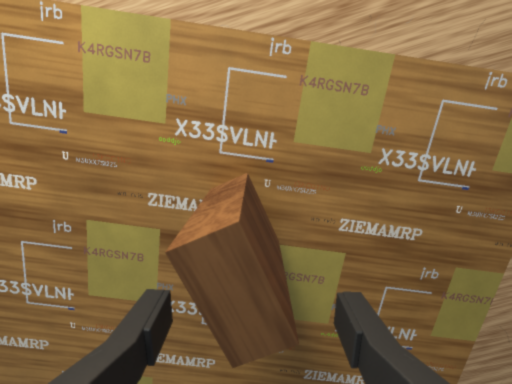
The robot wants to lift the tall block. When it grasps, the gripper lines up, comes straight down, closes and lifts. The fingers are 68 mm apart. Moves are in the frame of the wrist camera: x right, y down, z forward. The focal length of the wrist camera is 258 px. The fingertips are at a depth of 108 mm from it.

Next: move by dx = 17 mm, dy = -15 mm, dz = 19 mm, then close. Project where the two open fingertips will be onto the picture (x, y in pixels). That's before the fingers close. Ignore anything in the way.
(219, 257) and (357, 259)

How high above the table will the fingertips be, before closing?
84 mm

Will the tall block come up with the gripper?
No

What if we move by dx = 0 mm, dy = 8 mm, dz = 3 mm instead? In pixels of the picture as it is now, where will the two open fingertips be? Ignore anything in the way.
(174, 321) and (332, 323)

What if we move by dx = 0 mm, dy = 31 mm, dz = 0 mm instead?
(172, 380) and (334, 382)

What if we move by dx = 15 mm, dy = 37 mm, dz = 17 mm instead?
(214, 368) and (355, 369)

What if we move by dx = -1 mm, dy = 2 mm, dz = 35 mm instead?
(190, 281) and (313, 283)
